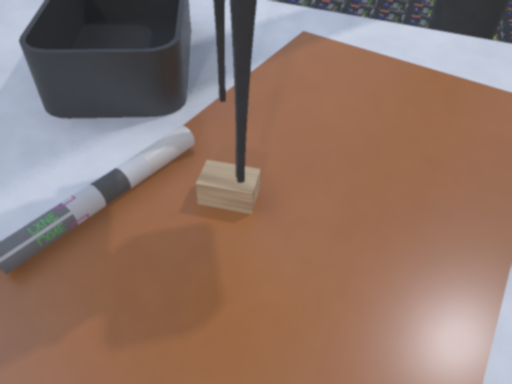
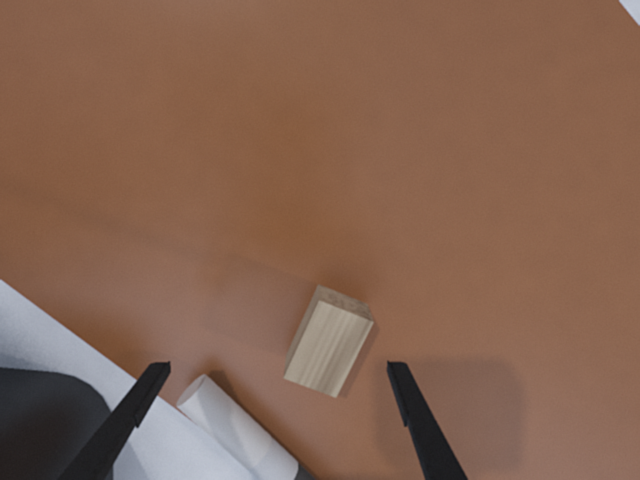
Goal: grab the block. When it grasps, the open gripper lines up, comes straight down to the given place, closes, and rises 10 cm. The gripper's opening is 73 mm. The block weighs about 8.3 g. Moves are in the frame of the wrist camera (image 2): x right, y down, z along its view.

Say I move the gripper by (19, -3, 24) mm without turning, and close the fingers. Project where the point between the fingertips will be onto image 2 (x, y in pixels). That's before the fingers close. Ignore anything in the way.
(332, 340)

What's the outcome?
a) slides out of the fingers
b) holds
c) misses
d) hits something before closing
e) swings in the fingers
b

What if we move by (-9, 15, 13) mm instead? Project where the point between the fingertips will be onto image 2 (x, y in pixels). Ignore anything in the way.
(258, 397)

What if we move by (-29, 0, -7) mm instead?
(188, 372)

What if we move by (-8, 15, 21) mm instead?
(263, 389)

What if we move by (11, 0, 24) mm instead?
(312, 348)

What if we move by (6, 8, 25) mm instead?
(299, 369)
